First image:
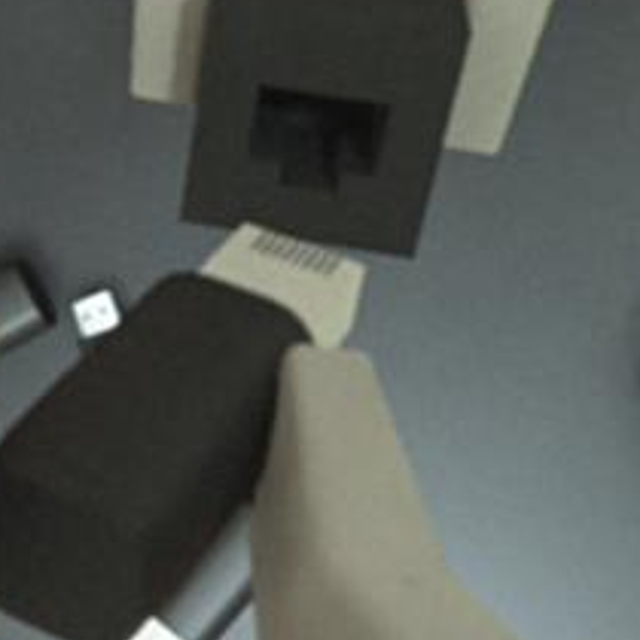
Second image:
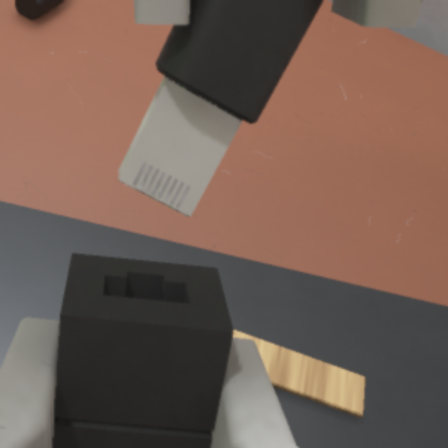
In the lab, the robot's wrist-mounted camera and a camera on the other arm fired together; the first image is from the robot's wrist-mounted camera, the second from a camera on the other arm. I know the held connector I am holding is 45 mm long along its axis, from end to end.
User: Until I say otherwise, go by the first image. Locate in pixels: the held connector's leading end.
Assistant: (299, 274)
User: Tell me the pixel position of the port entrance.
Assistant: (318, 132)
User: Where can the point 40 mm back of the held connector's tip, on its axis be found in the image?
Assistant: (82, 524)
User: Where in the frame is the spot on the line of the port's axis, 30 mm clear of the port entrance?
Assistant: (314, 284)
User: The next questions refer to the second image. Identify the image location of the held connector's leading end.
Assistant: (153, 194)
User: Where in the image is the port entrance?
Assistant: (146, 289)
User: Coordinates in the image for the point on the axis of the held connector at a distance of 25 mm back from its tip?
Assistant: (240, 24)
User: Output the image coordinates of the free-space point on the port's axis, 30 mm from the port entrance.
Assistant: (174, 62)
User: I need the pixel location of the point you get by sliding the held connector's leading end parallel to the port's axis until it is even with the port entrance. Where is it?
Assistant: (144, 265)
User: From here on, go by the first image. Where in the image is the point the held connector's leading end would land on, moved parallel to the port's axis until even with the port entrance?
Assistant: (301, 221)
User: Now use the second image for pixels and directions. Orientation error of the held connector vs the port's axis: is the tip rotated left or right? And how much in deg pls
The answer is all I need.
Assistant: Left, 21 degrees
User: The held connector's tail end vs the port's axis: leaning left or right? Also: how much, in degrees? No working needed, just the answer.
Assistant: Right, 21 degrees
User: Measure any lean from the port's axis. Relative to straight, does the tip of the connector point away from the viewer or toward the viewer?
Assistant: toward
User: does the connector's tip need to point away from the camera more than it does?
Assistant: yes
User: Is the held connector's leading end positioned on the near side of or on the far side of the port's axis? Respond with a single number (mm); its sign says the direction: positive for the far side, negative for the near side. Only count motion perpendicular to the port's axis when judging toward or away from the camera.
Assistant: 9.1
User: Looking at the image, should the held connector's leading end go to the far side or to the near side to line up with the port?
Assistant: Near side
